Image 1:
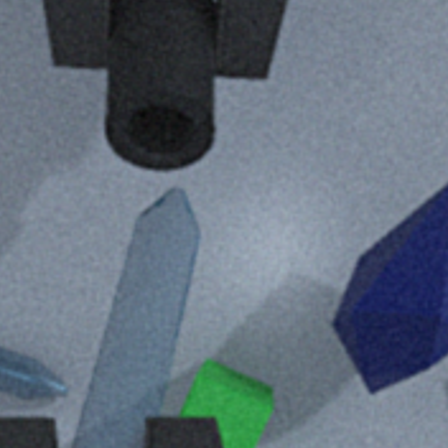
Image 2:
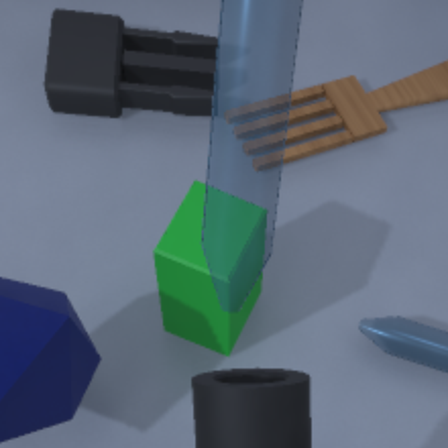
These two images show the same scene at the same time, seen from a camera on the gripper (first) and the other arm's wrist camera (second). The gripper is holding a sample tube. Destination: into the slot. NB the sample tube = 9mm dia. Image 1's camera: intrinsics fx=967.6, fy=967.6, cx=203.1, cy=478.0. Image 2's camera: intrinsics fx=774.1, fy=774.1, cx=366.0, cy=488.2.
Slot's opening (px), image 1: (160, 133)
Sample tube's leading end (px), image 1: (177, 193)
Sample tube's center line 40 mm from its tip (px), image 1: (120, 417)
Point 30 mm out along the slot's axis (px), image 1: (156, 312)
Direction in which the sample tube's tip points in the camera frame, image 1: [0.15, -0.82, 0.55]
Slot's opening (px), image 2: (251, 377)
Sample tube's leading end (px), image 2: (230, 310)
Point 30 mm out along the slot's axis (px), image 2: (241, 133)
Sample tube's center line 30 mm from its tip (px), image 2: (256, 57)
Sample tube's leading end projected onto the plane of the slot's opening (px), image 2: (233, 374)
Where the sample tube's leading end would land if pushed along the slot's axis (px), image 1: (178, 145)

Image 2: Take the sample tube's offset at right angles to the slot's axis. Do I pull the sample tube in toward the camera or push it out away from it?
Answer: Pull it in toward the camera, 2.6 mm.

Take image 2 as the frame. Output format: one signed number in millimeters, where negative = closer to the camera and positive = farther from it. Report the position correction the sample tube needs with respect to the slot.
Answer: -2.6

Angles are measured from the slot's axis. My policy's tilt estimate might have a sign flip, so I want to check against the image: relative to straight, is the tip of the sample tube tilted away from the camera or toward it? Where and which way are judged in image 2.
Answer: The tip is tilted away from the camera.

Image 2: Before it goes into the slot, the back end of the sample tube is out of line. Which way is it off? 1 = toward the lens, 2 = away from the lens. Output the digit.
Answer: 1

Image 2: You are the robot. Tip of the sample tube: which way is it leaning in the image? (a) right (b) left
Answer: b

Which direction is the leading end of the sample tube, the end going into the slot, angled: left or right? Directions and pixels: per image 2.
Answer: left

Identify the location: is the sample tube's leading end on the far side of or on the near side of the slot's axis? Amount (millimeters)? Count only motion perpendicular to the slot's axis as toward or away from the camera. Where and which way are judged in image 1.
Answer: Far side, 2.4 mm

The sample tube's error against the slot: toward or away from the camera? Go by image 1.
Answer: Away
